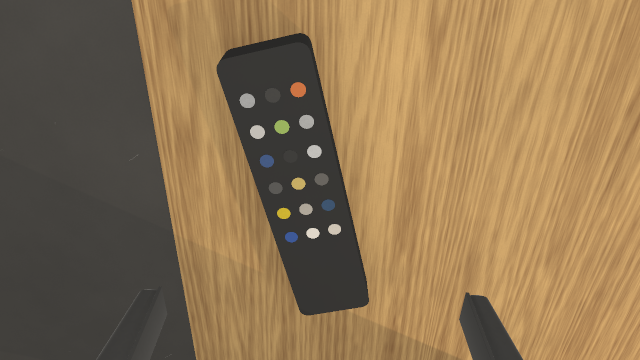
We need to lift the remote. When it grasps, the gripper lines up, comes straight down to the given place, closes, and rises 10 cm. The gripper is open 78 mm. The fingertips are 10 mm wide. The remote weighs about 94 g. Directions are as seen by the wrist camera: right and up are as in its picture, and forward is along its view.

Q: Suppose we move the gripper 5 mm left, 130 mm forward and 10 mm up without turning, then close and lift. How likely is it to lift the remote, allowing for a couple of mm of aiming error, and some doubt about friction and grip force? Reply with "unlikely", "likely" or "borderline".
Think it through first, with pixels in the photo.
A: Open fingertips: (236, 220) and (379, 222)
Their height above the table: 12 mm
Way in: clear.
The fingers overlap it by 5 mm from their tips.
Width at the pads: 45 mm
Once gripped, the pads press on it about 15° from head-on.
Weight: about 94 g
Center of mass: (304, 194), 17 mm horizontally from the middle of where it's gripped
The pads can hold that.
Answer: likely
